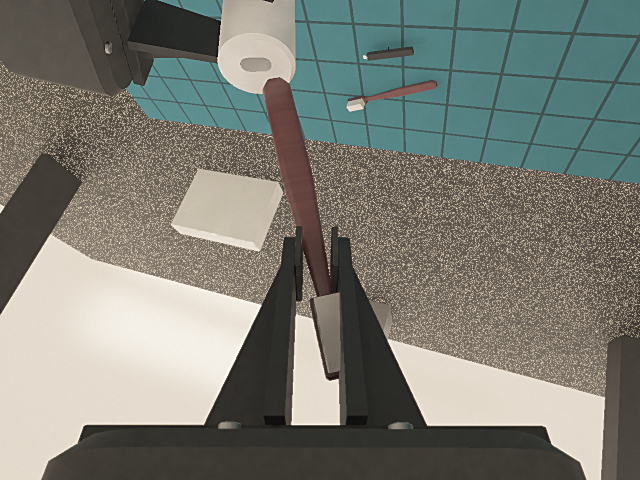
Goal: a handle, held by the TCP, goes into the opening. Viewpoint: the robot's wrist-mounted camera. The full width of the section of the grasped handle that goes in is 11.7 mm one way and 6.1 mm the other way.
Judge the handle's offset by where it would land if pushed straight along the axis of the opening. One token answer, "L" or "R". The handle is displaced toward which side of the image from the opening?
R
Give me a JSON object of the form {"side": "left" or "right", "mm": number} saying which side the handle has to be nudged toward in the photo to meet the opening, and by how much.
{"side": "left", "mm": 7.9}
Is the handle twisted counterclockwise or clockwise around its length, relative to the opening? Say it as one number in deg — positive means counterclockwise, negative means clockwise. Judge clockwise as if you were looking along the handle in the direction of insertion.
0
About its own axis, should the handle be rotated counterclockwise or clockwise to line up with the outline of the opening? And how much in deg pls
0 degrees
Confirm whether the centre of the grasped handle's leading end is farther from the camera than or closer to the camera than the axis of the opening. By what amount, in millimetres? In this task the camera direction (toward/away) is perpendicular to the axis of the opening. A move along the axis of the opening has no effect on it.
farther, 2.5 mm
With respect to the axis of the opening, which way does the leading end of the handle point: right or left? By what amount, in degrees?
left, 11 degrees
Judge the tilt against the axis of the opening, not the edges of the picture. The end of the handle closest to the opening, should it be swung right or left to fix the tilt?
It should be swung right.
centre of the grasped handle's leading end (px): (274, 81)
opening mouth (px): (256, 64)
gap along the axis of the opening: 5.6 mm
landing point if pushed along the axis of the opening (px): (274, 71)
